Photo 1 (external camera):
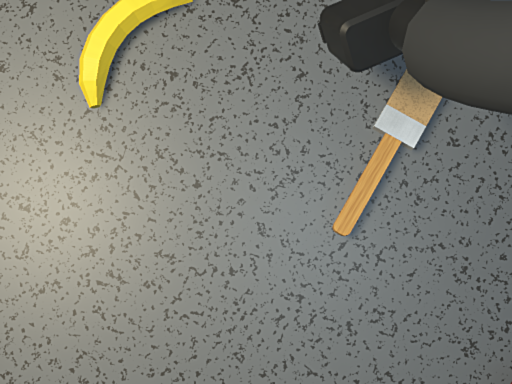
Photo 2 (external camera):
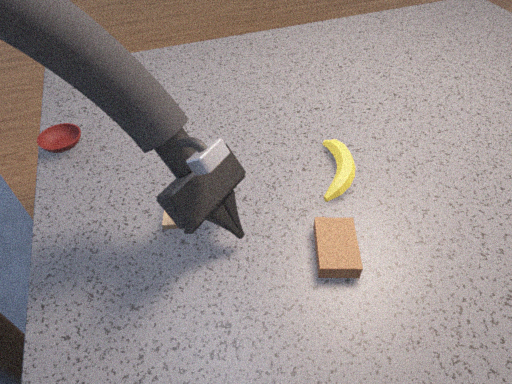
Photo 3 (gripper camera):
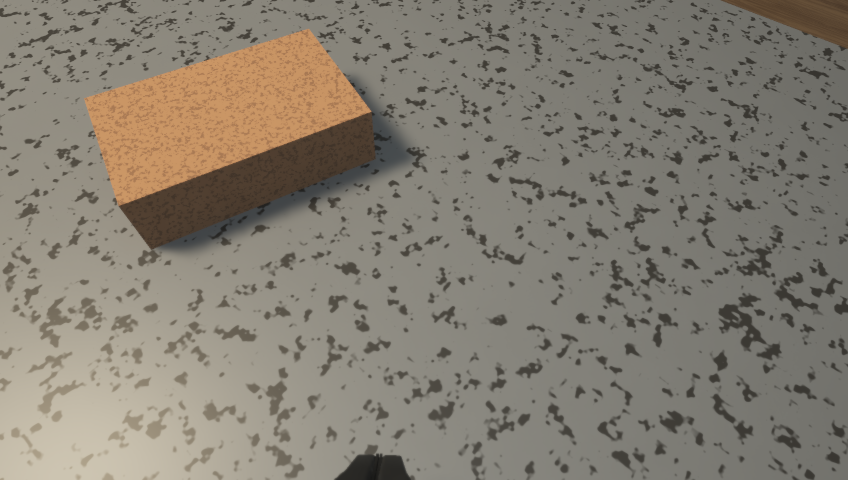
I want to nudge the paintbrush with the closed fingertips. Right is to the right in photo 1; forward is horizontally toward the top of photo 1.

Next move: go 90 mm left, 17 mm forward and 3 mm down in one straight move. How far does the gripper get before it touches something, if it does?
All the way
